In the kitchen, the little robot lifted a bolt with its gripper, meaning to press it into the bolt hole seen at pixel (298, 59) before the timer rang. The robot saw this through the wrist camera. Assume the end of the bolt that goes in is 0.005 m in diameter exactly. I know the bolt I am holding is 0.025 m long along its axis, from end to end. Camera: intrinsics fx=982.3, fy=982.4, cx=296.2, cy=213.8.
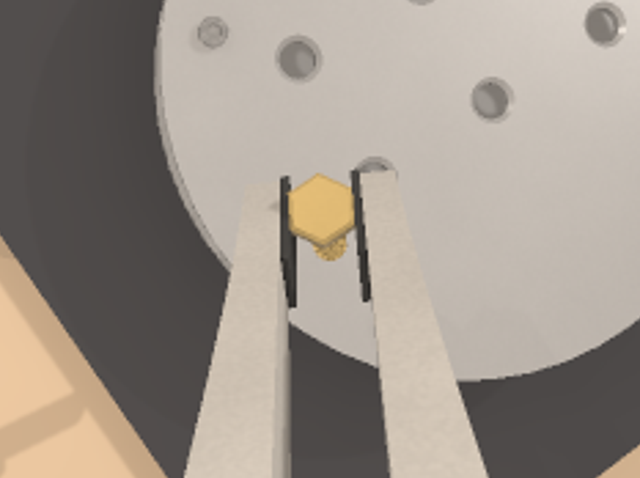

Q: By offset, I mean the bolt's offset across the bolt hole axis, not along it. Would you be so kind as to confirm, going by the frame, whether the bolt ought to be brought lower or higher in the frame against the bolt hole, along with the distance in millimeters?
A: Higher, 28 mm
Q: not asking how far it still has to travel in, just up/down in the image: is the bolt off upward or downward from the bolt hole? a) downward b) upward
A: a
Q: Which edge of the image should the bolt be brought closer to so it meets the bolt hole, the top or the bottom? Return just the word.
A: top
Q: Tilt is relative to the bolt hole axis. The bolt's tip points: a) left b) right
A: b
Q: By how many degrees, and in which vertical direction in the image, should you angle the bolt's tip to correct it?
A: 12° up
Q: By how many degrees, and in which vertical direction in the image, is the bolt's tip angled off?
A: 12° down
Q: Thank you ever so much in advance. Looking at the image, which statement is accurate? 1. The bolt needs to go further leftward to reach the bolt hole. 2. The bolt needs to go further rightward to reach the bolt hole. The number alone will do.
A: 1
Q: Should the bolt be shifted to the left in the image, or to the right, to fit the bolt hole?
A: It should be shifted to the left.
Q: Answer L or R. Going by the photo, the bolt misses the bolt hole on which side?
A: R
